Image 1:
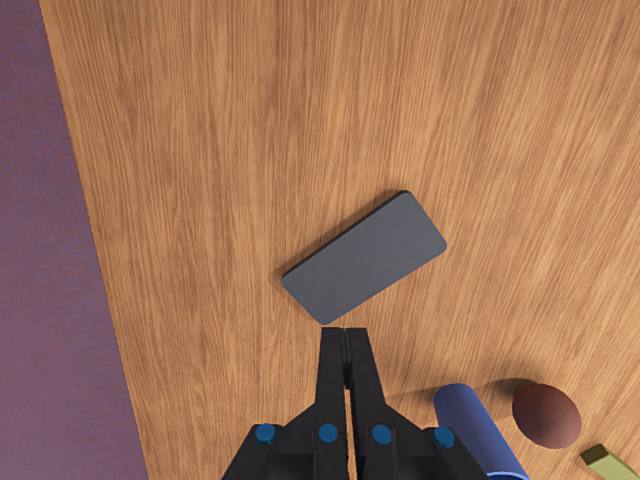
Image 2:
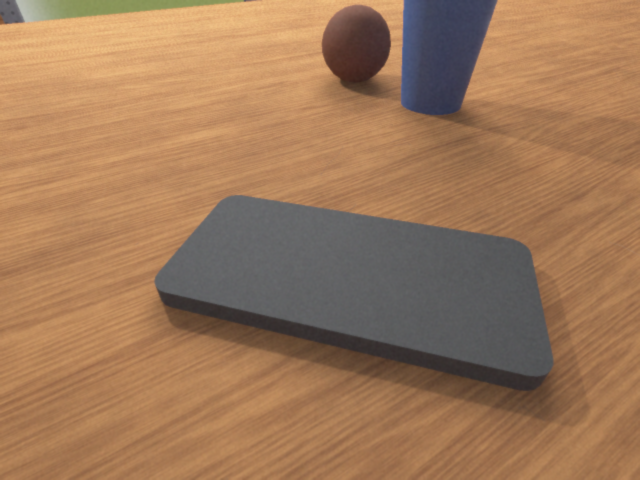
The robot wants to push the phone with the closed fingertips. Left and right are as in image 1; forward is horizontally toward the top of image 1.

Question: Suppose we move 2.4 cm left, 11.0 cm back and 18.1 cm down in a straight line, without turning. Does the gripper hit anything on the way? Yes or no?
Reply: Yes
